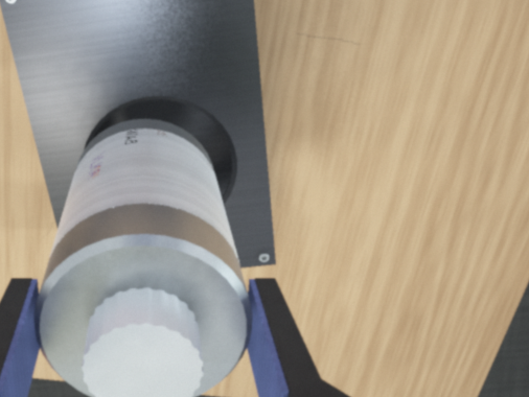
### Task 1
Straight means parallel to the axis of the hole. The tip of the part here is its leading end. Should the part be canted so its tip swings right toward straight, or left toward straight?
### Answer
Right
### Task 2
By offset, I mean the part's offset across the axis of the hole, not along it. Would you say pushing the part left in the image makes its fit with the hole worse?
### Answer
Yes
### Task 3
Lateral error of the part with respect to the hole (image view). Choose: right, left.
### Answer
Left
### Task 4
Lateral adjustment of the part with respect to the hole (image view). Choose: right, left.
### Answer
Right
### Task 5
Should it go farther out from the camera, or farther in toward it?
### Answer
Farther in toward the camera, 1.4 mm.
